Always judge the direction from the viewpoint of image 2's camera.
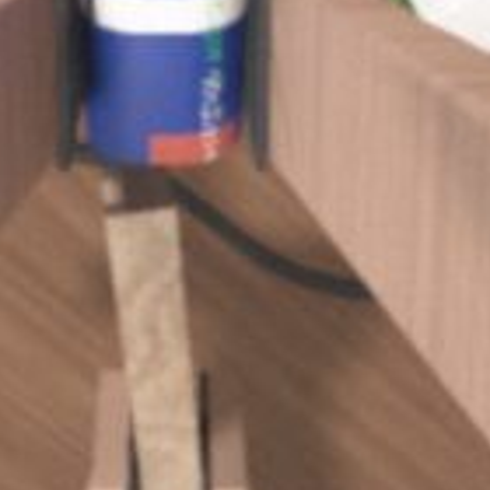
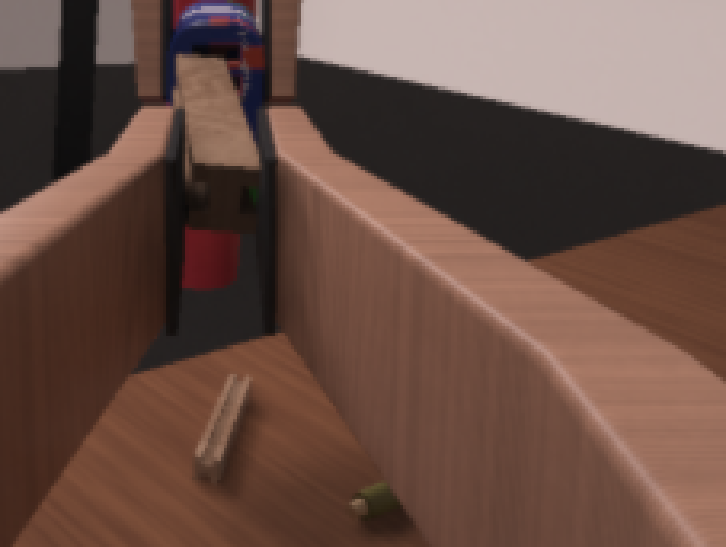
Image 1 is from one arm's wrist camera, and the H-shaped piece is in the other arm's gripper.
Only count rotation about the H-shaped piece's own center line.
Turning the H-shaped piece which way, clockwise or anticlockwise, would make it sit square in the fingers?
anticlockwise
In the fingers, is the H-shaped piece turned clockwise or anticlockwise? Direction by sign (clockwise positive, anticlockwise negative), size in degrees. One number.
+6.3
